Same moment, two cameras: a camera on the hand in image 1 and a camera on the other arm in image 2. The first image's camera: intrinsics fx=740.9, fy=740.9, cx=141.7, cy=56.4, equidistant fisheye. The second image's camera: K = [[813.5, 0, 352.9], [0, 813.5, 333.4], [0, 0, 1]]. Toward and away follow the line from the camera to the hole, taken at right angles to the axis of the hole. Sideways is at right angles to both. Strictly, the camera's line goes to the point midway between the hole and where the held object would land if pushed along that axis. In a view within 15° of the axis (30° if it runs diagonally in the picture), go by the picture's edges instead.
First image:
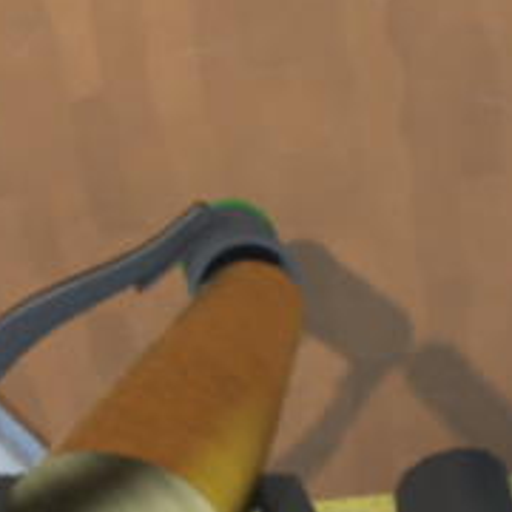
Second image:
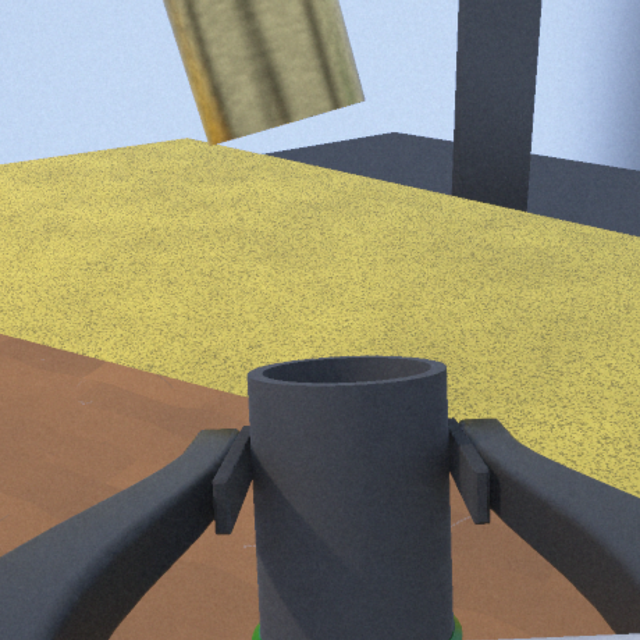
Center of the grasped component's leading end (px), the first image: [249, 315]
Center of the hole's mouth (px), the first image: [245, 289]
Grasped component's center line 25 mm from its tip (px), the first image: [233, 346]
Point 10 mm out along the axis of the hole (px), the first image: [250, 300]
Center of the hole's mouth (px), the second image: [346, 369]
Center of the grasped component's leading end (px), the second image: [287, 123]
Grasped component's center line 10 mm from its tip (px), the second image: [269, 61]
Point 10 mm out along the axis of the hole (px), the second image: [344, 309]
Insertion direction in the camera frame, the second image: [0.04, 0.99, 0.10]
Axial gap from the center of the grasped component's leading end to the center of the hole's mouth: 40.6 mm
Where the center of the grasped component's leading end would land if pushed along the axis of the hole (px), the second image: [298, 370]
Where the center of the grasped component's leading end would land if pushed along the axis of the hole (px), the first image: [230, 268]
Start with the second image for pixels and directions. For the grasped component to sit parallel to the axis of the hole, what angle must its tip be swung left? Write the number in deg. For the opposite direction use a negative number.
+14
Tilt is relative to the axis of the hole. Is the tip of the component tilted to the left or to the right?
The tip is tilted to the right.
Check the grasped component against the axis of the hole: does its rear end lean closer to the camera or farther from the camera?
Closer
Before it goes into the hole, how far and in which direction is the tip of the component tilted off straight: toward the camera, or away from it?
9° away from the camera
